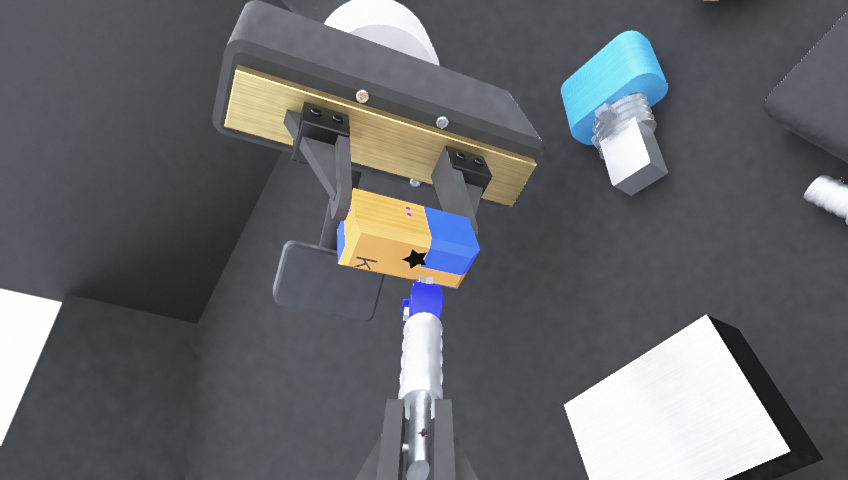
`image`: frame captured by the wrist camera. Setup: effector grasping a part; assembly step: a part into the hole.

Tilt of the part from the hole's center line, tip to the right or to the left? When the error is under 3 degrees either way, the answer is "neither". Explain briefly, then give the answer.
Tip at (424, 282)
50 mm back along its center line: (419, 429)
If it were straight, that would be at (457, 436)
The difference has a component of 35.5 px to the left
At about 4.63 px/mm, that's 35.5 / 4.63 = 7.7 mm
Its tail end leans asin(7.7 / 50) = 9° that way, so its tip points to the right
=> right

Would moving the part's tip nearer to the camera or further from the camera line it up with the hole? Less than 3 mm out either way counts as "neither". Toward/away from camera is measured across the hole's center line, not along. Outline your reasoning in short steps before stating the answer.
Tip at (424, 282), hole at (415, 259)
Gap along the axis ≈ 8.9 mm
Pushed straight in, it lands at (420, 262)
Its miss has a component of 4.7 px further from the camera
Scale that way ≈ 2.48 px/mm
Offset = 4.7 / 2.48 = 1.9 mm
=> neither

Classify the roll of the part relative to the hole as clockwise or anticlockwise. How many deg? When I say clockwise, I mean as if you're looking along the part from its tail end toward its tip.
11 degrees anticlockwise

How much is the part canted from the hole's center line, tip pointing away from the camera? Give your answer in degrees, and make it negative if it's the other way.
5
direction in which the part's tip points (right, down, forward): [0.02, -0.56, 0.83]
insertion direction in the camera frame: [-0.14, -0.61, 0.78]
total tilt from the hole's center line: 10 degrees
